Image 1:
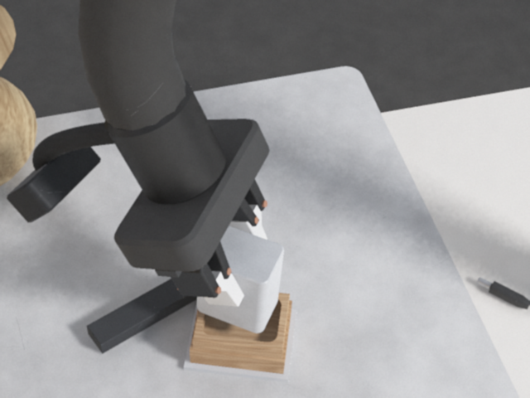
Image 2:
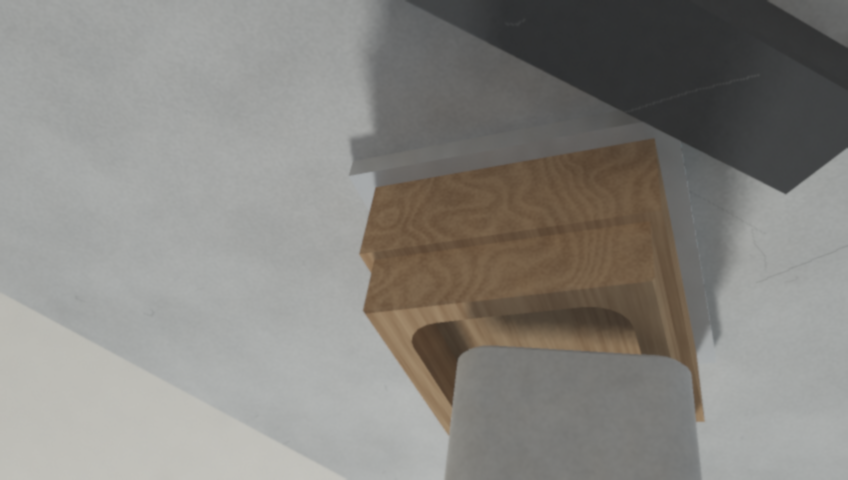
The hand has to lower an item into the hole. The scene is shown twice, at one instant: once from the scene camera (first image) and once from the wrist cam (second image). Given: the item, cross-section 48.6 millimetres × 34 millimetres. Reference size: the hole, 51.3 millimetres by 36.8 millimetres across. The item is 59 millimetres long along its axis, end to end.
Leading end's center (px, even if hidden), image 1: (237, 303)
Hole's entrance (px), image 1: (242, 315)
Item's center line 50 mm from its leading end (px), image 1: (240, 260)
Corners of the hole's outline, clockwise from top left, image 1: (209, 289), (282, 298), (276, 343), (200, 334)
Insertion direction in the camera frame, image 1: [-0.03, 0.64, 0.77]
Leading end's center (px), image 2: (565, 423)
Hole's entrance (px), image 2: (546, 398)
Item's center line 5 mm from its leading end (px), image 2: (565, 451)
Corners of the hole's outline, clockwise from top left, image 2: (399, 326), (626, 302), (671, 458), (489, 465)
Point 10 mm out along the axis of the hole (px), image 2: (544, 449)
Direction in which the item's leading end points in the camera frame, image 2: [0.13, -0.77, 0.63]
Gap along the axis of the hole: 7.4 mm
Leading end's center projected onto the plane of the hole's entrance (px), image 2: (566, 384)
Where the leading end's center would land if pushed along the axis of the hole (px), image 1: (237, 309)
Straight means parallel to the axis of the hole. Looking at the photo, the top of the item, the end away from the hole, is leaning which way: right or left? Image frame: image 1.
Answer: right
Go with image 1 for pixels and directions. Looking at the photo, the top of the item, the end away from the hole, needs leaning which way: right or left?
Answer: left
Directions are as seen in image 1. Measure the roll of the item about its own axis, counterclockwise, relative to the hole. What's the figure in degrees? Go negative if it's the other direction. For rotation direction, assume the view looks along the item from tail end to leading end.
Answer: -15
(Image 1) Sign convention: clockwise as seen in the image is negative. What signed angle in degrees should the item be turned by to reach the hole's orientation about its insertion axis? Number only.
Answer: 15
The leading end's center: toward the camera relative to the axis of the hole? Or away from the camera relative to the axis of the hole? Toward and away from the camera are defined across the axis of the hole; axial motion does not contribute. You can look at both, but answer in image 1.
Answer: Away
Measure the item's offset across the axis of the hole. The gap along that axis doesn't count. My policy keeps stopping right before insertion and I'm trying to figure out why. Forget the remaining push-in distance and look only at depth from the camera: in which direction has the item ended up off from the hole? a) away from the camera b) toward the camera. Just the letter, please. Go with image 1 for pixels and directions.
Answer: a
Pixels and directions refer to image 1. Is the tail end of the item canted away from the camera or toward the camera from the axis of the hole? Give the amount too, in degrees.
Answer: Toward, 1 deg
